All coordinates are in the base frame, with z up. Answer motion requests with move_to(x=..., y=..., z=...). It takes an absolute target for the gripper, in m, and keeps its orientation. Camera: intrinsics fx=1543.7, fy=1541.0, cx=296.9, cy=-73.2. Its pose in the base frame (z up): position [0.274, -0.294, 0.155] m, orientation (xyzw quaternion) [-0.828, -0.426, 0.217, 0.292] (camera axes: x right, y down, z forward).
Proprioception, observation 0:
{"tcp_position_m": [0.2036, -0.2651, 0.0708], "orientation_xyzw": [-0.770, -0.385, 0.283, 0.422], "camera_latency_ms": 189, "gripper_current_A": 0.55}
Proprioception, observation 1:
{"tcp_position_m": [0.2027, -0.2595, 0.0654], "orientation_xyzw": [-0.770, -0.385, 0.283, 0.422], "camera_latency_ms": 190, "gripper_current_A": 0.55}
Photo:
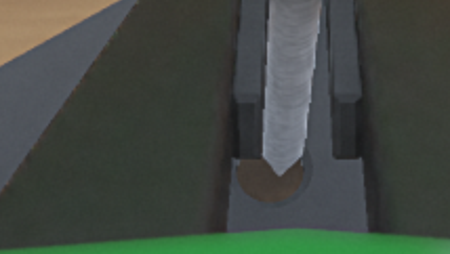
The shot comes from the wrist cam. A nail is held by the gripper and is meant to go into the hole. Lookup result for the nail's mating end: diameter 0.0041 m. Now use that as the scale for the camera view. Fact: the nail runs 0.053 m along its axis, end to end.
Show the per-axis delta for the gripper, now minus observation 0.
[-0.0009, 0.0056, -0.0054]
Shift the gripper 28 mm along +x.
move_to(x=0.2307, y=-0.2595, z=0.0654)
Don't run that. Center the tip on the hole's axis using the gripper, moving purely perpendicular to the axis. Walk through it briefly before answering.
Now at [0.2027, -0.2595, 0.0654]
Move by [-0.0009, -0.0005, 0.0002]
x: 0.2027 - 0.0009 = 0.2018
y: -0.2595 - 0.0005 = -0.2600
z: 0.0654 + 0.0002 = 0.0656
Final answer: move_to(x=0.2018, y=-0.2600, z=0.0656)
